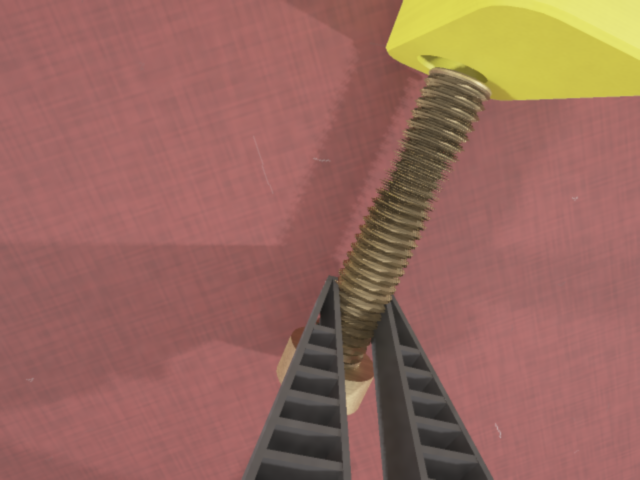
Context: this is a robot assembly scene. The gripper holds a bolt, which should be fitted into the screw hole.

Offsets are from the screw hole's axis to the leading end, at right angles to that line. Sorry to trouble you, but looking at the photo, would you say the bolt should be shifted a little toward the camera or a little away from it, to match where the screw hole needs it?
toward

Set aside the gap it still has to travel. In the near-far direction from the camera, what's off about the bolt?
It's too far from the camera.

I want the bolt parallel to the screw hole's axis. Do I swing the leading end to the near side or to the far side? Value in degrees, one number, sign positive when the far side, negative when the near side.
-0.7

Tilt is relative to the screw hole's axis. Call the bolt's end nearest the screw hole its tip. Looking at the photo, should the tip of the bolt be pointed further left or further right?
It should be pointed further left.
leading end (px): (460, 80)
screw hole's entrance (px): (451, 69)
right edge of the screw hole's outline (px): (487, 81)
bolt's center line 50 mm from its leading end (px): (388, 234)
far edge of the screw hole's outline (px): (449, 77)
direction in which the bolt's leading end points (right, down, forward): [0.39, -0.90, -0.22]
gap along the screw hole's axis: 1.6 mm
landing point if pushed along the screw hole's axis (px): (462, 75)
